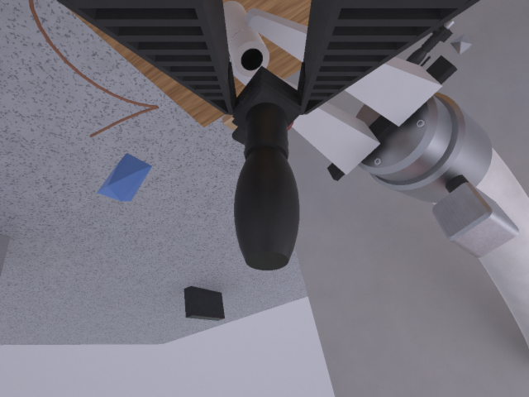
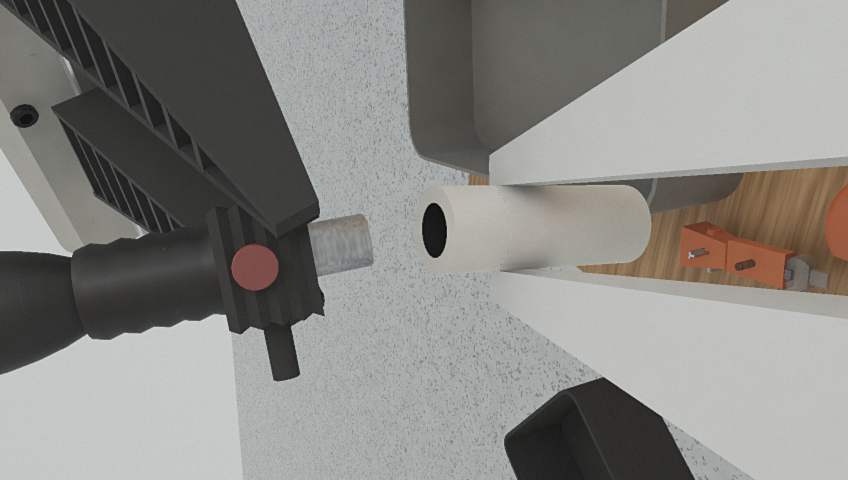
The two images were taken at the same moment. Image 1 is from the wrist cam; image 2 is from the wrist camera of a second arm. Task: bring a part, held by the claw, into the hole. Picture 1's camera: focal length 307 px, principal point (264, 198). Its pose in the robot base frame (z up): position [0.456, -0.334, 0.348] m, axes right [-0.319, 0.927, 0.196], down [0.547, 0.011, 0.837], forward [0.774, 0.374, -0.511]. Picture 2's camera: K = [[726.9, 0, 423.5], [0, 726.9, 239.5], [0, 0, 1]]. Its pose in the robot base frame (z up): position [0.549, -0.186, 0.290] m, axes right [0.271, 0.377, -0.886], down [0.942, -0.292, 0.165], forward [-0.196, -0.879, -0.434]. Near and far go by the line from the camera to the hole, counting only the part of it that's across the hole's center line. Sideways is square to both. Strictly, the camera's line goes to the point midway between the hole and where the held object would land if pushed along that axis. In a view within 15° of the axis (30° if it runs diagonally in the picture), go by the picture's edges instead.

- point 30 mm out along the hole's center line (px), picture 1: (272, 102)
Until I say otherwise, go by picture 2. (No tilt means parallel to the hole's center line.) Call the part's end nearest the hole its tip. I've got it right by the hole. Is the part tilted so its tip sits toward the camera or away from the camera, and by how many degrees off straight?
Tip toward the camera, 13°
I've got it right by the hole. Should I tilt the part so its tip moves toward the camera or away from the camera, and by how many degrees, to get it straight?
Tip away from the camera, 13°
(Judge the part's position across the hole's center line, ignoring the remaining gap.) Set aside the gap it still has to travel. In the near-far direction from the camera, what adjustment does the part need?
Move it farther from the camera.
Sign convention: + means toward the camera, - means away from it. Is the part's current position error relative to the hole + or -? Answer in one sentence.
The error is +.
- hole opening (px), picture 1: (251, 59)
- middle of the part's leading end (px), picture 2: (367, 239)
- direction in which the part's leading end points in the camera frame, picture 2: [0.96, -0.19, 0.22]
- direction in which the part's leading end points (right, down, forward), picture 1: [0.00, -0.79, 0.61]
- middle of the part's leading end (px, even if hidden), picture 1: (266, 82)
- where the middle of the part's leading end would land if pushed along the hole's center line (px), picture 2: (443, 236)
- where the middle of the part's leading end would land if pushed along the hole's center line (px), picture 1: (257, 65)
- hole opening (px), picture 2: (434, 230)
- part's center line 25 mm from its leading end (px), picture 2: (203, 271)
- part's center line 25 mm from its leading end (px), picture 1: (266, 124)
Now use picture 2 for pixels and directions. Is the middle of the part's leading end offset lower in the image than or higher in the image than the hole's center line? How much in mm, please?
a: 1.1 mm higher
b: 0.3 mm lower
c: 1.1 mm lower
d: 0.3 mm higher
c
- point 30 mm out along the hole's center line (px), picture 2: (256, 236)
